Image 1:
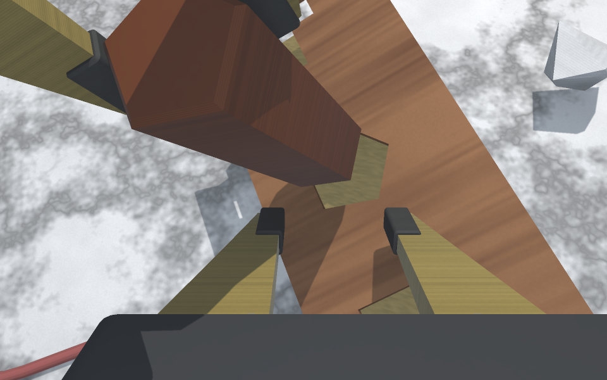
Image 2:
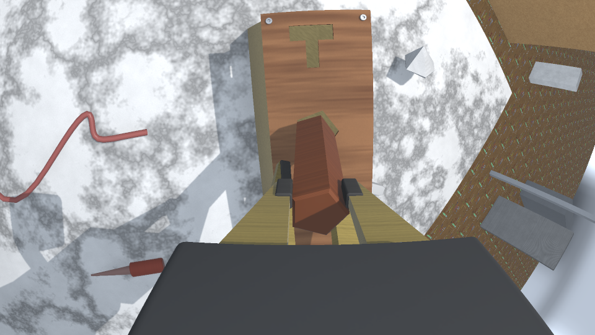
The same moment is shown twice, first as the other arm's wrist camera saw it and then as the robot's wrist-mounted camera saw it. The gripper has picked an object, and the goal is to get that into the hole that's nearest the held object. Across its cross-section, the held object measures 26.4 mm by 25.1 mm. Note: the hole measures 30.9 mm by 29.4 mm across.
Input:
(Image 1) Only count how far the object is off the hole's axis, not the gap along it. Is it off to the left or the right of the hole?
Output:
left
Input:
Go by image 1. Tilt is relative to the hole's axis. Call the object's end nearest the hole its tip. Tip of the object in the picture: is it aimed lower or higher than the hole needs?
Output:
higher
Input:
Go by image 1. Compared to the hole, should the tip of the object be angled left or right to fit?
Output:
Right.
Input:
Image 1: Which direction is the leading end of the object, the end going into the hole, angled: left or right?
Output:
left
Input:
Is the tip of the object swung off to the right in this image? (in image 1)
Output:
No.
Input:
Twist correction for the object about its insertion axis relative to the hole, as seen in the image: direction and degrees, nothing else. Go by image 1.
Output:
counterclockwise 3.4°
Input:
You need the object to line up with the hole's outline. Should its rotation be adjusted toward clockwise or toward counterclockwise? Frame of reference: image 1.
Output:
It should be adjusted toward counterclockwise.
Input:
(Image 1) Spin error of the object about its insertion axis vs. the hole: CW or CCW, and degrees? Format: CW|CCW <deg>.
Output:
CW 3.4
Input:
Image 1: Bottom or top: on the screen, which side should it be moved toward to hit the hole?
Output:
bottom
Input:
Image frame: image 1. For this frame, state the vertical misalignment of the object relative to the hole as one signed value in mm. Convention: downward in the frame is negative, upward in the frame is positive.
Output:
+1.8 mm
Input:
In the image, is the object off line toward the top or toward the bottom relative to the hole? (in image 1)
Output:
Toward the top
